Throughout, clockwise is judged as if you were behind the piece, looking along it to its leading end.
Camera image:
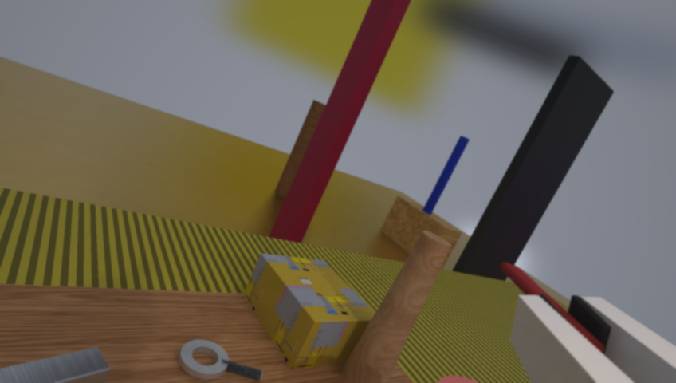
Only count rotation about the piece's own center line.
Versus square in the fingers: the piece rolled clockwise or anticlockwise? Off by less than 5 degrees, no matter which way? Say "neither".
Clockwise
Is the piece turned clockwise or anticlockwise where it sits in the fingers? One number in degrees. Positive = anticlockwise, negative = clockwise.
-23
